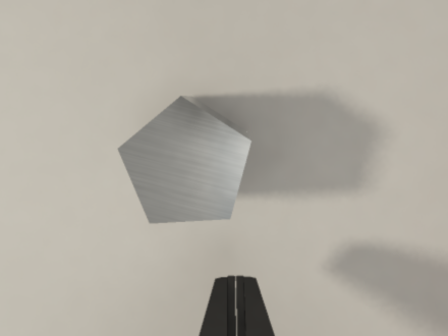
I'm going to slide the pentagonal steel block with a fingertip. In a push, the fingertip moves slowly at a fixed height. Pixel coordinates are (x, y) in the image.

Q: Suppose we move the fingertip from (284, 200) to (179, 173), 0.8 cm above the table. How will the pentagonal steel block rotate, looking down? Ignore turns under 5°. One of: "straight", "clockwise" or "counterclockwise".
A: clockwise
